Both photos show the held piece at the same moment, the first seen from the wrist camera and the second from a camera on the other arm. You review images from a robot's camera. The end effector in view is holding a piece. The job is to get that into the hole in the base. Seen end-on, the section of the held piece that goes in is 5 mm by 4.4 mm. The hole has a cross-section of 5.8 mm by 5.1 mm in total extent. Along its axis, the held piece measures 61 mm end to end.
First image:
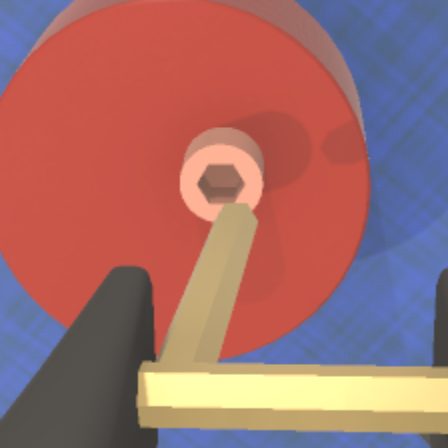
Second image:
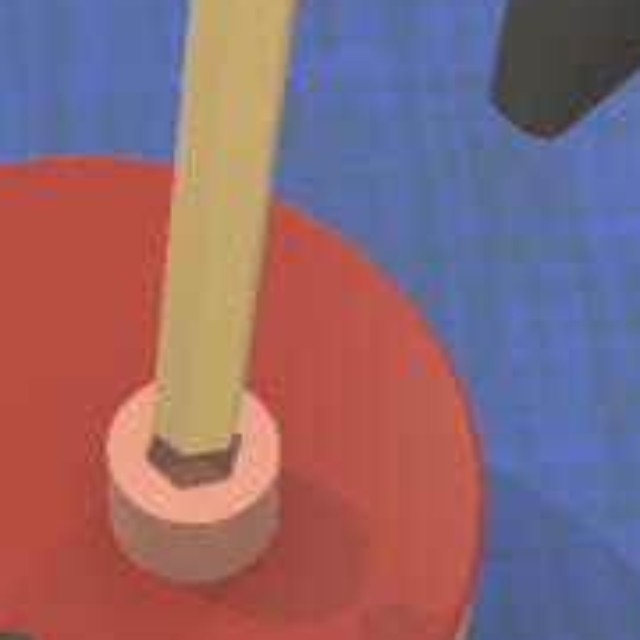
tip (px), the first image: (236, 220)
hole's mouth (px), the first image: (221, 184)
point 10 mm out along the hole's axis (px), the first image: (216, 213)
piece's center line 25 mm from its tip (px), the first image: (216, 277)
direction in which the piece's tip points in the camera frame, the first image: [0.06, -0.28, 0.96]
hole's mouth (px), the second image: (193, 448)
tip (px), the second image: (195, 424)
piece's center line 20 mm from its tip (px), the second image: (224, 167)
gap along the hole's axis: 7.2 mm
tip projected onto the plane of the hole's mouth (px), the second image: (194, 491)
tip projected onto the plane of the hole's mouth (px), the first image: (238, 199)
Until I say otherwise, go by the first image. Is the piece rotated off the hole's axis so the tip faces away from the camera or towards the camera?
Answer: away
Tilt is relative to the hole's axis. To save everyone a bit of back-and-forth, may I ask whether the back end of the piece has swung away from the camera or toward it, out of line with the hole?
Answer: Toward
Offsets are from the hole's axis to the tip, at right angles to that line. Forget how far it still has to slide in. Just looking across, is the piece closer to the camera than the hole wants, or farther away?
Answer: farther away
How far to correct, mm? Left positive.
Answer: 2.3 mm
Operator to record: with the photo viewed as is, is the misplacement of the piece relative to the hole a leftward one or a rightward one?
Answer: Rightward
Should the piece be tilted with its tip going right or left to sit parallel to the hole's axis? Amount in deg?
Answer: 3.3° left
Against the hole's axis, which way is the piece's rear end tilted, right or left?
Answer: left
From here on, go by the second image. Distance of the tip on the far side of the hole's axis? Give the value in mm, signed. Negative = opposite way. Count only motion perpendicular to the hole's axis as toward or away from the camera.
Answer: -2.8
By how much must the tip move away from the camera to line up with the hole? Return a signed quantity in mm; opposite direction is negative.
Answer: 2.8
